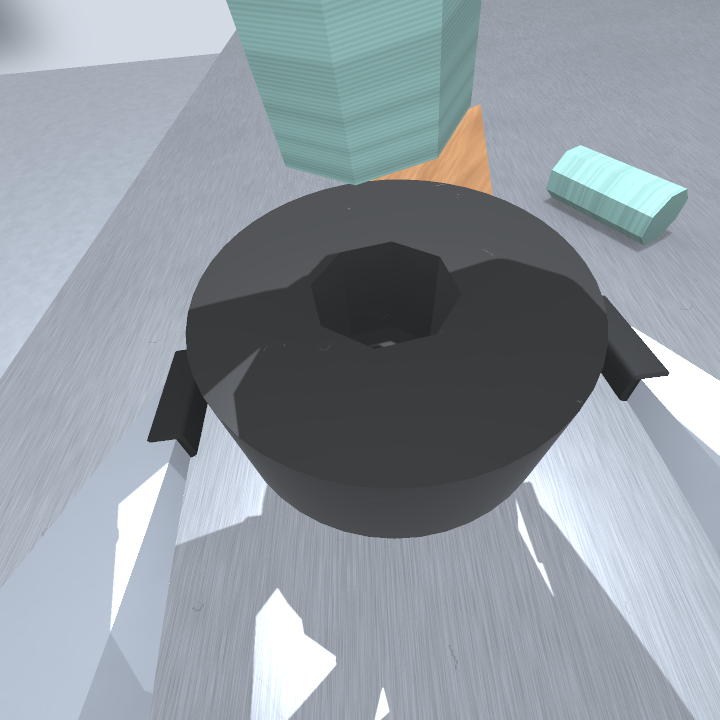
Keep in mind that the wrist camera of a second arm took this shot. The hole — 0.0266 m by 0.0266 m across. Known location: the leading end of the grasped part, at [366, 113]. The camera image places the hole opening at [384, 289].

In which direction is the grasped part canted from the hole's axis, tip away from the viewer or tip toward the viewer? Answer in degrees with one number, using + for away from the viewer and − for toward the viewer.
+10
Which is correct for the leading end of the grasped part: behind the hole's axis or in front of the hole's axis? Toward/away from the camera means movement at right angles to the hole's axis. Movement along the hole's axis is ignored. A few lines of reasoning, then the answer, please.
Tip at [366, 113], hole at [384, 289]
Gap along the axis ≈ 28.4 mm
Pushed straight in, it lands at [373, 270]
Its miss has a component of 19.2 px away from the viewer
Scale that way ≈ 3.55 px/mm
Offset = 19.2 / 3.55 = 5.4 mm
=> behind
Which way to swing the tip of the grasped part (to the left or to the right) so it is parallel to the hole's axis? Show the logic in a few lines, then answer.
Tip at [366, 113]
10 mm back along its center line: [355, 29]
If it were straight, that would be at [362, 22]
The difference has a component of 7.1 px to the left
At about 8.45 px/mm, that's 7.1 / 8.45 = 0.8 mm
Its back end leans asin(0.8 / 10) = 5° that way, so its tip points to the right
=> left
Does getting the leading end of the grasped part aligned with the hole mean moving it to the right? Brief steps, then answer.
Tip at [366, 113], hole at [384, 289]
Gap along the axis ≈ 28.4 mm
Pushed straight in, it lands at [373, 270]
Its miss has a component of 9.9 px to the left
Scale that way ≈ 5.18 px/mm
Offset = 9.9 / 5.18 = 1.9 mm
=> yes
